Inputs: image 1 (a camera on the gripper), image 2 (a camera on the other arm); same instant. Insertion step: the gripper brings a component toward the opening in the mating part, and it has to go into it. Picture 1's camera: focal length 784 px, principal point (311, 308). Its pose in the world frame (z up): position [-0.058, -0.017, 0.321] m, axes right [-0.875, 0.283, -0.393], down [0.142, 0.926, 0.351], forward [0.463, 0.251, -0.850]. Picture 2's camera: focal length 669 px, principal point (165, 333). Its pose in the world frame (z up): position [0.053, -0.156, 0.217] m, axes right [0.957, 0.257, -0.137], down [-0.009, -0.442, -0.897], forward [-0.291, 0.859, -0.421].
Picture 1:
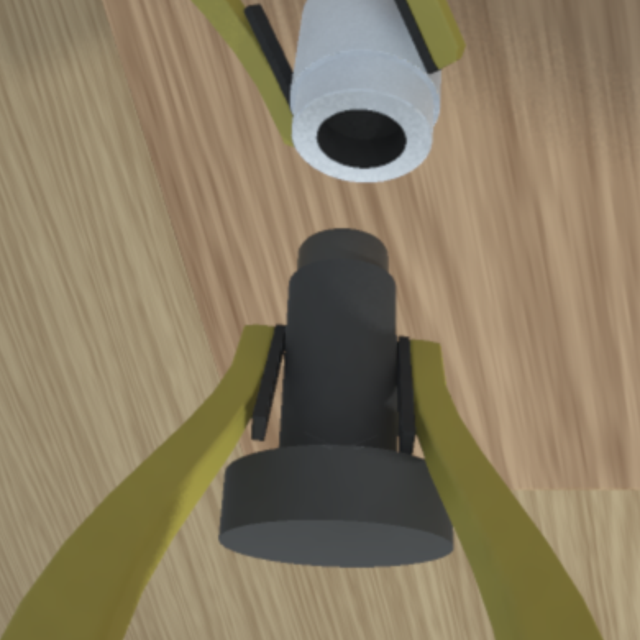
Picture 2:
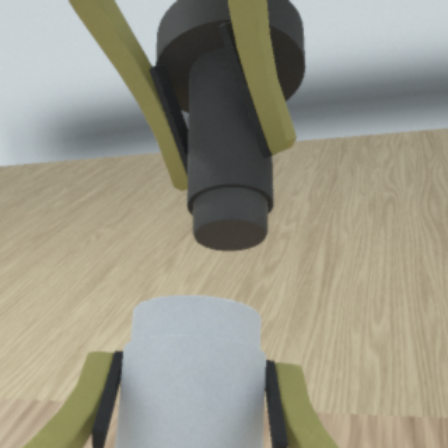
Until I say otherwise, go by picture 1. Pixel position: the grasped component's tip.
(343, 252)

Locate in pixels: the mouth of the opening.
(361, 140)

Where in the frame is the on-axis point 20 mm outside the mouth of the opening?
(354, 211)

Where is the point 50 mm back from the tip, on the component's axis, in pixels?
(337, 466)

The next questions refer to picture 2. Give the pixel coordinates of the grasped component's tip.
(230, 236)

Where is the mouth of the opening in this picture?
(196, 315)

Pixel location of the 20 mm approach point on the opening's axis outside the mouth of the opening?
(201, 243)

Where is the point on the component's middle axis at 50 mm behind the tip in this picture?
(229, 82)

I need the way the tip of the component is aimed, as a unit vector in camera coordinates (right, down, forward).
[-0.03, 0.95, -0.31]

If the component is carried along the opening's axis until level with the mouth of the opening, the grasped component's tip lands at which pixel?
(225, 323)

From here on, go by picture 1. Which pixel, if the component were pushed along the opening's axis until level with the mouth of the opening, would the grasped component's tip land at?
(351, 165)

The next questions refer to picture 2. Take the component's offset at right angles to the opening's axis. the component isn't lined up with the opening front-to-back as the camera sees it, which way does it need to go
forward, toward the camera

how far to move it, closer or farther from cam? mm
closer, 5.7 mm

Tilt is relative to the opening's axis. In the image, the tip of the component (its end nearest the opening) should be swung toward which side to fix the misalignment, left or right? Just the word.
left

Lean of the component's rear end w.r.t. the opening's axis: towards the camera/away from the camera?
away

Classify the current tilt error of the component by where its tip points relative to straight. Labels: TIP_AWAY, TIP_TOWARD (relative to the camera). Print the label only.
TIP_TOWARD
